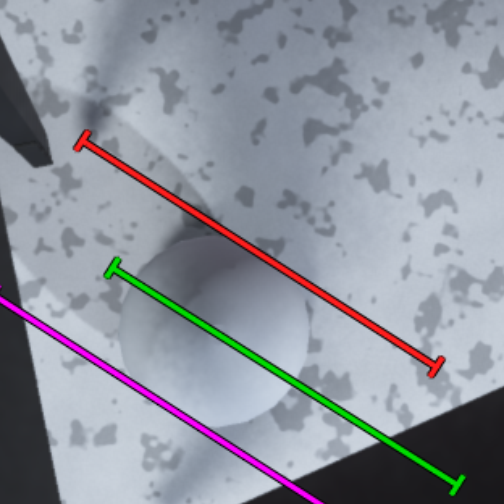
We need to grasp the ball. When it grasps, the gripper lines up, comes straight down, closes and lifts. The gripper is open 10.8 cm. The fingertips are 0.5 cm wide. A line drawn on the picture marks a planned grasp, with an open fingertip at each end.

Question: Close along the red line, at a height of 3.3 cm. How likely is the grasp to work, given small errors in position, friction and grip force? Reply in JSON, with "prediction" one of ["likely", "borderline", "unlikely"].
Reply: {"prediction": "unlikely"}
